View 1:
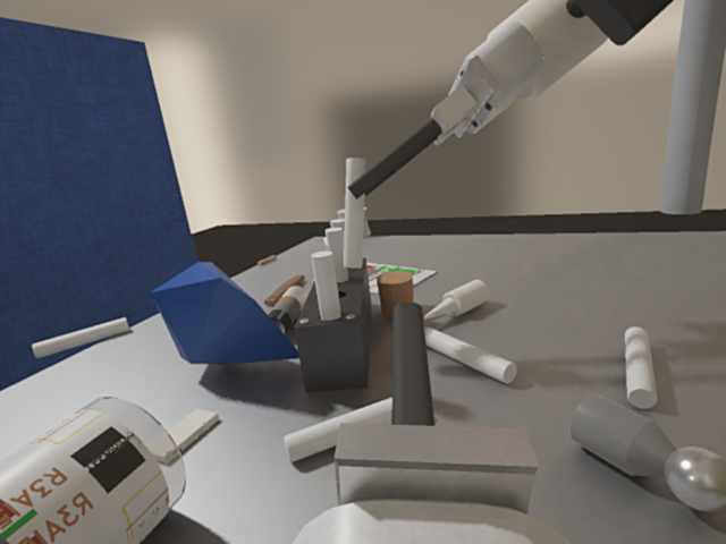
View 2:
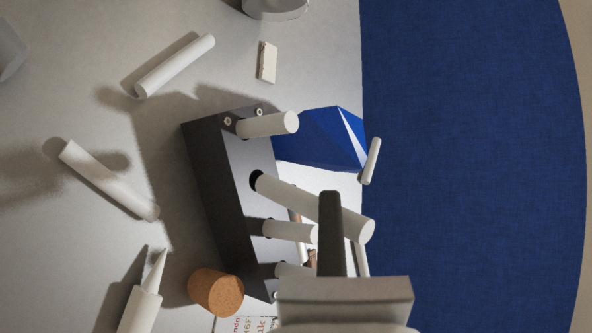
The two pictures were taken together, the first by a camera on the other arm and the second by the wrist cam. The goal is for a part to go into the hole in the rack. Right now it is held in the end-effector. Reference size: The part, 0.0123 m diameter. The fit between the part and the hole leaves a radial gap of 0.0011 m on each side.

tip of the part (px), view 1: [352, 267]
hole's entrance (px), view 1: [336, 295]
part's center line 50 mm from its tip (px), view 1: [355, 190]
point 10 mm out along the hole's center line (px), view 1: [334, 281]
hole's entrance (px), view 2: [257, 180]
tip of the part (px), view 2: [262, 183]
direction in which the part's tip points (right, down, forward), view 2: [-0.71, -0.27, 0.65]
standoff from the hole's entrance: 19.4 mm
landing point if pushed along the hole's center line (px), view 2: [240, 183]
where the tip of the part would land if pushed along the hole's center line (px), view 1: [356, 295]
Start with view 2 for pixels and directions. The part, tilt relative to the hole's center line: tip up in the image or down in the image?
up
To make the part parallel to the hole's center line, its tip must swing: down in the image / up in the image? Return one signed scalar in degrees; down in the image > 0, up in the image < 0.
+17
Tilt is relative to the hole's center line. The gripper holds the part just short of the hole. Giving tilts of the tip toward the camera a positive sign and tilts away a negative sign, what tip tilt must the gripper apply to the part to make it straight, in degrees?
+2°
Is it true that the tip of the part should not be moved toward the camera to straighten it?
No
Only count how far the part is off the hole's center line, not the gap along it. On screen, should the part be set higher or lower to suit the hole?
higher
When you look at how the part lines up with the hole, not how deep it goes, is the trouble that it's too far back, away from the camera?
No
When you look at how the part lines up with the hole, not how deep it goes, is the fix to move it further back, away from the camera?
Yes
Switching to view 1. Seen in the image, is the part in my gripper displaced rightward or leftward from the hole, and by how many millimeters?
Rightward, 13.3 mm
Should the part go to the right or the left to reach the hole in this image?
The left
